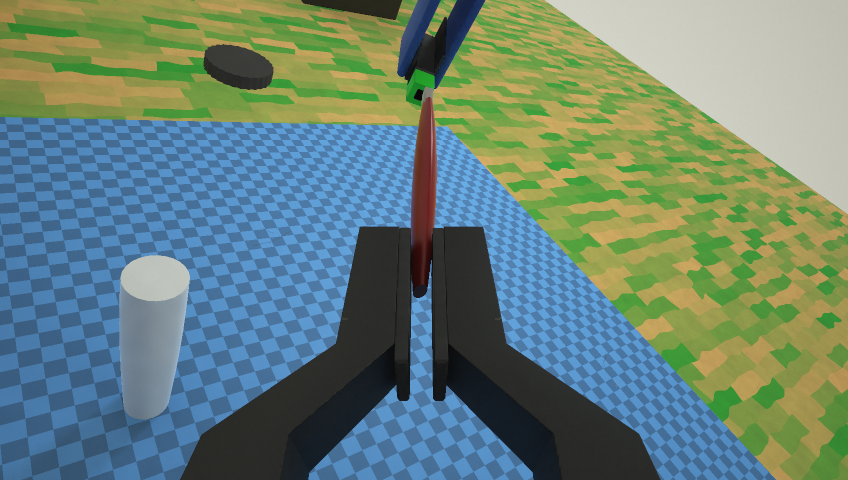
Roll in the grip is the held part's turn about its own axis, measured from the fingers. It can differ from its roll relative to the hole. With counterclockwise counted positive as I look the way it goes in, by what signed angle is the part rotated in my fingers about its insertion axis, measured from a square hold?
-16°
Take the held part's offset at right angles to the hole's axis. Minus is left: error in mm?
2.4 mm
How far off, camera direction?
9.7 mm too close to the camera.
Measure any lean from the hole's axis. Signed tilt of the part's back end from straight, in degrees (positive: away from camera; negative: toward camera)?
-3°
